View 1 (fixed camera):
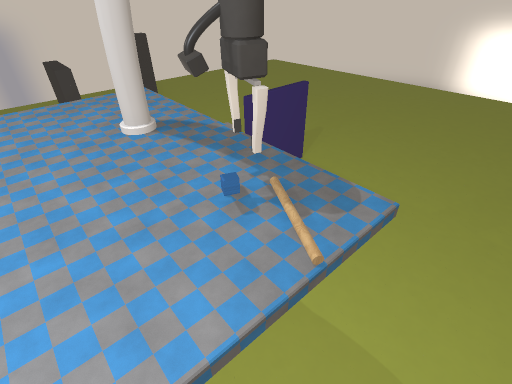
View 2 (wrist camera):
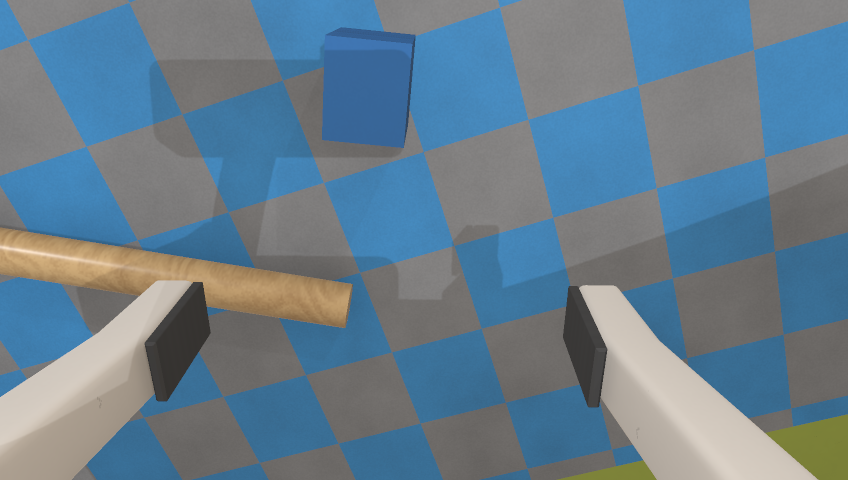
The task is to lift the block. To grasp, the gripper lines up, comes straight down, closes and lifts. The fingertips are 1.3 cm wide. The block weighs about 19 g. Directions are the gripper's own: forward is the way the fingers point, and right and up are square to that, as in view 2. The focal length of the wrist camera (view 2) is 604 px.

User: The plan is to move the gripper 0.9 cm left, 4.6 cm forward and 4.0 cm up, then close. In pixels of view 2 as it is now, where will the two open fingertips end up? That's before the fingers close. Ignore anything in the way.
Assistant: (213, 88) and (510, 90)

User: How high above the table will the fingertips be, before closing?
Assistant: 4.2 cm

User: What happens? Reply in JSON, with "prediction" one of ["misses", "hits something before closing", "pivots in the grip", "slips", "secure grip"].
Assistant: {"prediction": "misses"}

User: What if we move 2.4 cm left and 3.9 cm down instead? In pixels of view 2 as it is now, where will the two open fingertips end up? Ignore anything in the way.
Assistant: (131, 445) and (449, 450)

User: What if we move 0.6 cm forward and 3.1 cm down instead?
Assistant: (233, 404) and (548, 408)
